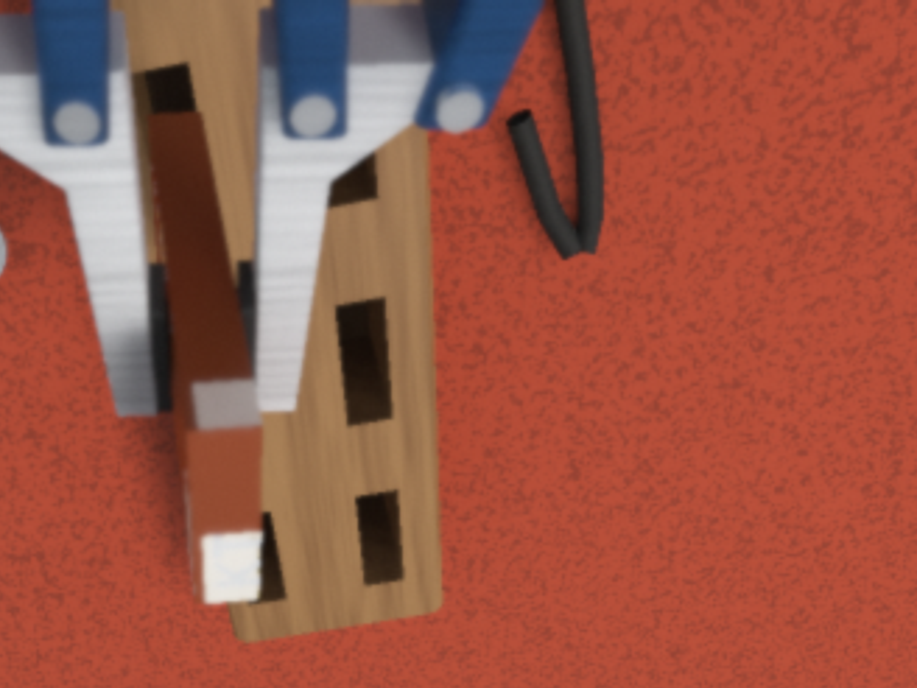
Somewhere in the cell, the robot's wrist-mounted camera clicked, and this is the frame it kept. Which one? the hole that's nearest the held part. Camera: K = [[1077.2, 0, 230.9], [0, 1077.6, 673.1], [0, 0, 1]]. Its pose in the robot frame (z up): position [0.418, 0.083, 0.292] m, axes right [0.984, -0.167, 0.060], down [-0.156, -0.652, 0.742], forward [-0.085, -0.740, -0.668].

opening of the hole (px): (176, 155)
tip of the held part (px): (178, 199)
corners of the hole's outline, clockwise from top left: (129, 73), (188, 61), (219, 229), (166, 239)
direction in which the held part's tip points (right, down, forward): [-0.10, -0.77, 0.63]
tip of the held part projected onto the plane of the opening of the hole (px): (175, 149)

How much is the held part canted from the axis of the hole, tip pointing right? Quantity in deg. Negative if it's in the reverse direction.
-2

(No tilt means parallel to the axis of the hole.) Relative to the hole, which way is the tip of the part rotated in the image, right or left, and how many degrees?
Left, 2 degrees

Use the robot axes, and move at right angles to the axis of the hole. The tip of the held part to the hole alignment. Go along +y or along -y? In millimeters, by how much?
-y, 1.3 mm

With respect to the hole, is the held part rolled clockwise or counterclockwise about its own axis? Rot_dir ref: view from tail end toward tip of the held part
clockwise

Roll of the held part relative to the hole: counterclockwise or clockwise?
clockwise

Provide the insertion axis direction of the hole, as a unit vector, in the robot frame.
[0.00, 0.00, -1.00]

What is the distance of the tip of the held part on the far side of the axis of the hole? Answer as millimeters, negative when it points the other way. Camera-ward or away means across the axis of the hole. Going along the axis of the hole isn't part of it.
-1.3

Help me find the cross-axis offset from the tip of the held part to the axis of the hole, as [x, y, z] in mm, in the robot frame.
[0.0, -1.3, 0.0]

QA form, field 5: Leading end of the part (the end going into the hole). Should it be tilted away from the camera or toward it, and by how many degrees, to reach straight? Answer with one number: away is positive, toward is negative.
3°

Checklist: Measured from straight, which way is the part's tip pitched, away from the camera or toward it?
The tip is pitched 3° toward the camera.

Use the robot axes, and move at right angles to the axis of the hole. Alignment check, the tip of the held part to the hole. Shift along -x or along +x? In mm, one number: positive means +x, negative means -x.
0.0
